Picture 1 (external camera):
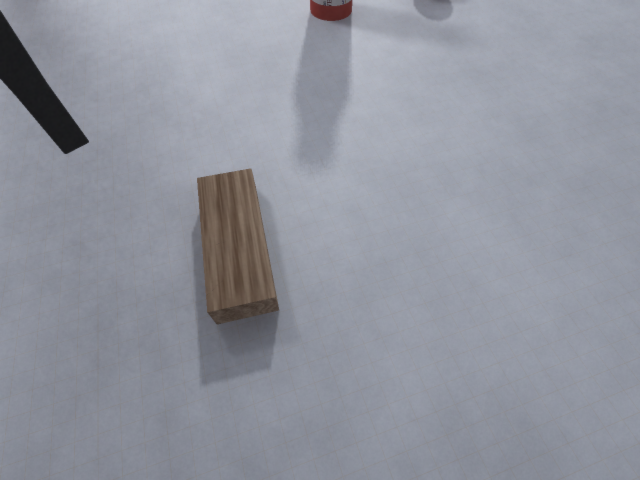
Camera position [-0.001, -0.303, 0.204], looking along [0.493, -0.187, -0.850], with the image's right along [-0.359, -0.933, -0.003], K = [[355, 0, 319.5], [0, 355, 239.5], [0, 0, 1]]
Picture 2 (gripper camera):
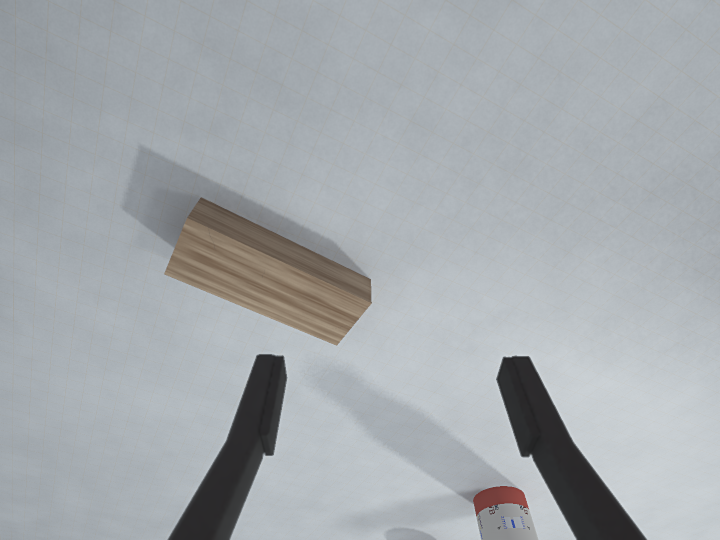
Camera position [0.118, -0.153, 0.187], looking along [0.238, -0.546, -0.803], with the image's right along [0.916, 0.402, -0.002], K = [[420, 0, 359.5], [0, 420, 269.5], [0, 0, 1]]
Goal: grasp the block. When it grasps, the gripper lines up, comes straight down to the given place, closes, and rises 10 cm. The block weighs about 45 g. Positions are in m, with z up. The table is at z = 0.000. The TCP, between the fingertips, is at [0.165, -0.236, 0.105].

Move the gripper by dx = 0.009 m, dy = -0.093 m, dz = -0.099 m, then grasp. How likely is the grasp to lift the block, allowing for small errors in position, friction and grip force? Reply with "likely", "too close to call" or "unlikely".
unlikely

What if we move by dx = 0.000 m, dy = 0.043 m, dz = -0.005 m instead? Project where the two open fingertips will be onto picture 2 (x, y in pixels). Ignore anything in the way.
[343, 242] and [597, 244]

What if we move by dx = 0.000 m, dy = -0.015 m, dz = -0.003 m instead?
[272, 388] and [468, 389]
